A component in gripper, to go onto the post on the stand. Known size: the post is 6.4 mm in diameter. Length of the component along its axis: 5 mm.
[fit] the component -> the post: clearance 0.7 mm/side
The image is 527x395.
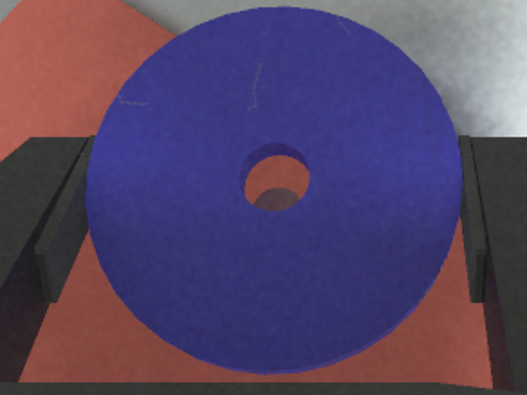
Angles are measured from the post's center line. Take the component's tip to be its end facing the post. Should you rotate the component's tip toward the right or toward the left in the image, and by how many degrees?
Toward the left, 6°
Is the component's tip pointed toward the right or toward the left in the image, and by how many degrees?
Toward the right, 6°
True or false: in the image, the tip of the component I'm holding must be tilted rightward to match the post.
False
